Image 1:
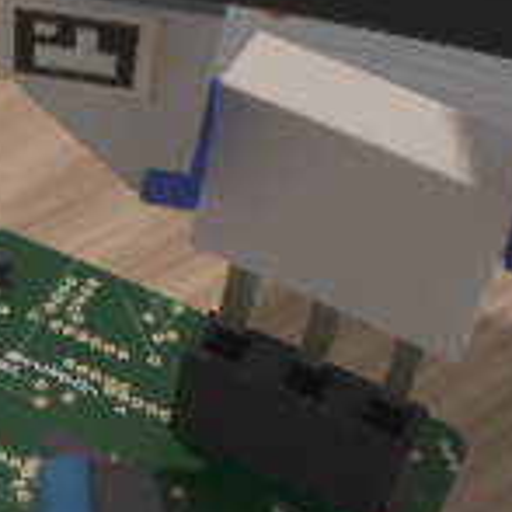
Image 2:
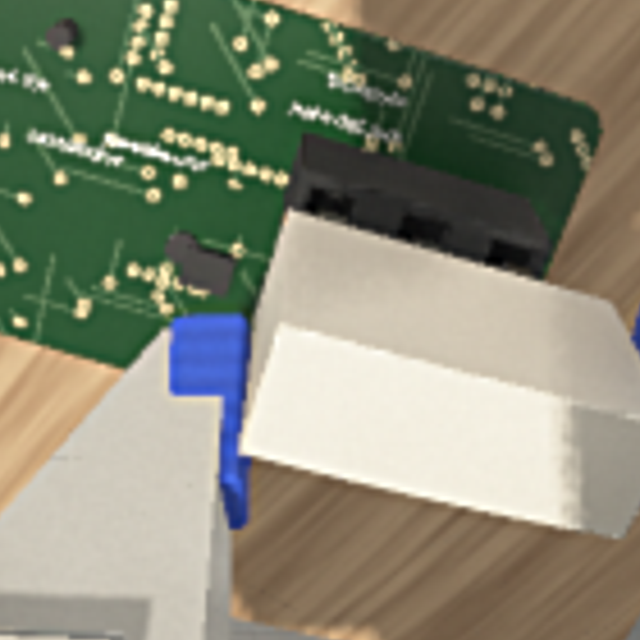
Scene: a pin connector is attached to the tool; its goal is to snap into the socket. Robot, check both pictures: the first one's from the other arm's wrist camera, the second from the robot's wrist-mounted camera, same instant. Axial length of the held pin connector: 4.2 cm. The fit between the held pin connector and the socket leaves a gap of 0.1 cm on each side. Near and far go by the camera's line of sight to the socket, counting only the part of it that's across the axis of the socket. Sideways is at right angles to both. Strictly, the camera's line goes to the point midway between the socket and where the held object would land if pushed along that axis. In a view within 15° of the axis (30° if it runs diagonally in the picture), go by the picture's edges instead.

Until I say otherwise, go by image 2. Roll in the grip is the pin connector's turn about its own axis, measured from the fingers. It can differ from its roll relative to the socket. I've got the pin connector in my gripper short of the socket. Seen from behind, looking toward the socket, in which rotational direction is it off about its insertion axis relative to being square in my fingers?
Clockwise
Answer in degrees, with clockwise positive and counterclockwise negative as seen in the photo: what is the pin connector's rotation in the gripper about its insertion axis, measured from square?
+19°
